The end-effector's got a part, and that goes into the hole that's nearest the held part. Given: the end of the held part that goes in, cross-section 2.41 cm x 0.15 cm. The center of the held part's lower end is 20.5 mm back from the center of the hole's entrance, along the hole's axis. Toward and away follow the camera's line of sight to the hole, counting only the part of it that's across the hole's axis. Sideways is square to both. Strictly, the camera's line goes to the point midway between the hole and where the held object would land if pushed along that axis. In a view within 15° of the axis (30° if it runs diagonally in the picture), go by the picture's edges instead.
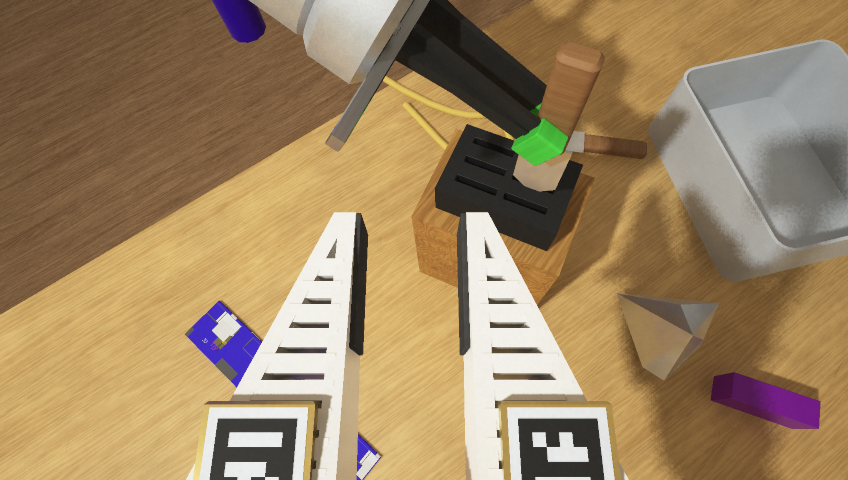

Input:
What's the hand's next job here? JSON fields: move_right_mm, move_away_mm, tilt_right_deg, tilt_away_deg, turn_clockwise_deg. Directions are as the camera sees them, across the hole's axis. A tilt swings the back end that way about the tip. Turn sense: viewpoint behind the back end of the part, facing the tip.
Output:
{"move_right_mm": -0.5, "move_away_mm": 0.6, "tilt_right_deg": 0, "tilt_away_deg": 0, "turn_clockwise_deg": 0}

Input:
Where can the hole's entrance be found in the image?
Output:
(525, 203)

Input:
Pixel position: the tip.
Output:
(531, 188)

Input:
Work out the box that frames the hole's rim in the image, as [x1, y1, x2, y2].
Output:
[502, 192, 548, 214]

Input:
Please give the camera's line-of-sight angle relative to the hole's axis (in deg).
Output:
28°

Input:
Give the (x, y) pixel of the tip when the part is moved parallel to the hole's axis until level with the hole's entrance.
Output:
(525, 204)

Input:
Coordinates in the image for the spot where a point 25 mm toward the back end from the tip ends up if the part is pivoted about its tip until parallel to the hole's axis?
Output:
(540, 164)
